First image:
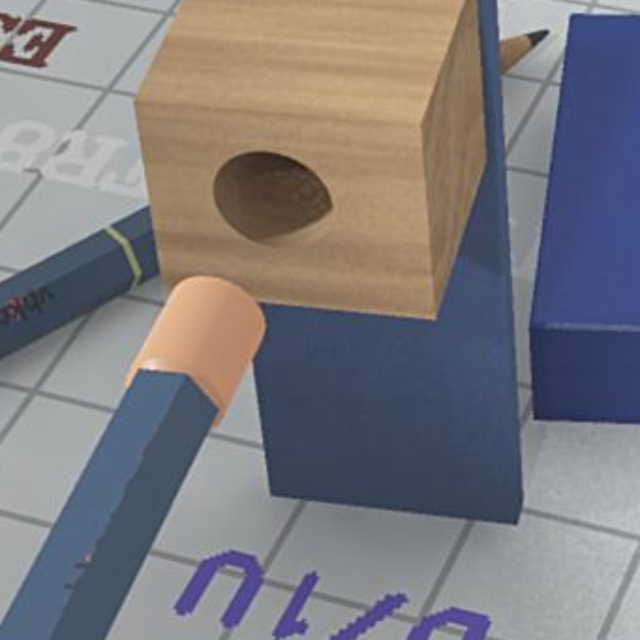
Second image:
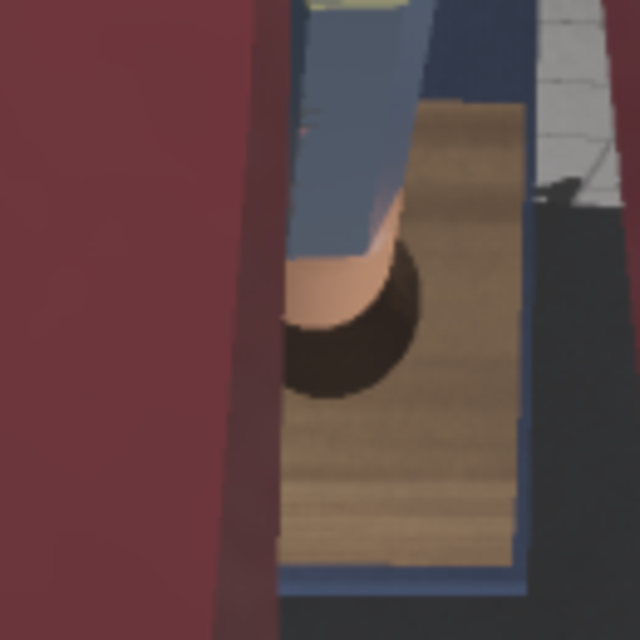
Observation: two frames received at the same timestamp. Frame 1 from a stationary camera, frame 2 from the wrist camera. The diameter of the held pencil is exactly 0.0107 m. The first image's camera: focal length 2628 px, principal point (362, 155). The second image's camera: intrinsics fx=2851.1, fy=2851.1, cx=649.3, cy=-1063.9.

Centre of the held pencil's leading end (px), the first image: (220, 308)
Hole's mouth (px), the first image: (272, 200)
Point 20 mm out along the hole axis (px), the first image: (224, 317)
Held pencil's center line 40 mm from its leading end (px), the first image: (77, 584)
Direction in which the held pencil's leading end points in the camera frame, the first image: [0.30, -0.61, 0.73]
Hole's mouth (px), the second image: (332, 302)
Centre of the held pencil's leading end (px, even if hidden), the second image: (318, 253)
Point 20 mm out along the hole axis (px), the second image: (323, 224)
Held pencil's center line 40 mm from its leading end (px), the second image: (341, 56)
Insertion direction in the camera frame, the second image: [-0.05, 0.65, 0.76]
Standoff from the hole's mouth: 21.3 mm
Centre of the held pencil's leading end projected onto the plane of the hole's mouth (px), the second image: (328, 334)
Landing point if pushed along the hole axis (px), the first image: (272, 184)
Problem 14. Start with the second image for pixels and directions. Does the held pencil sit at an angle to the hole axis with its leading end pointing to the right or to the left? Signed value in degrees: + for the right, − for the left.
-4
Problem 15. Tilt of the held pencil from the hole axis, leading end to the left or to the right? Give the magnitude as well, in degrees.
Left, 4°
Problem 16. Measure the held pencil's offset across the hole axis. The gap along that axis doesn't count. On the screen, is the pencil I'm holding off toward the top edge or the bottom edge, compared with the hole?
bottom
